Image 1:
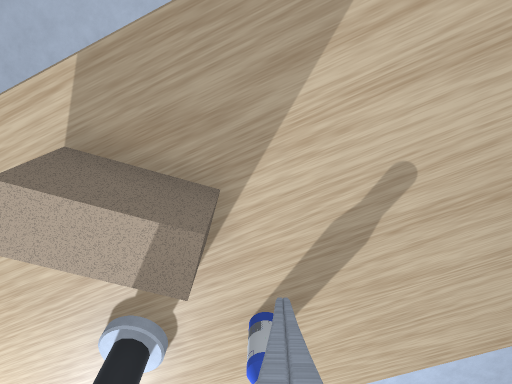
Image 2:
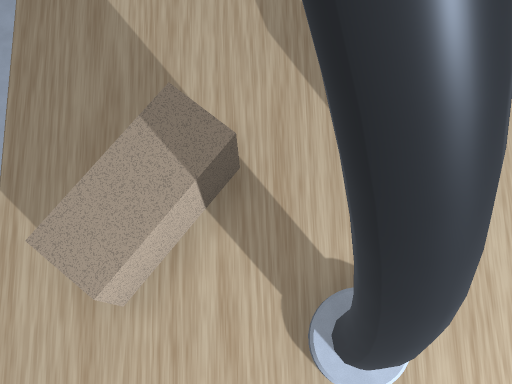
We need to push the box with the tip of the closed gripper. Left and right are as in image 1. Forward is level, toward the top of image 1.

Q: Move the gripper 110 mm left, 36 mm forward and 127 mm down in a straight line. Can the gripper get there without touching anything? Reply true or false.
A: true
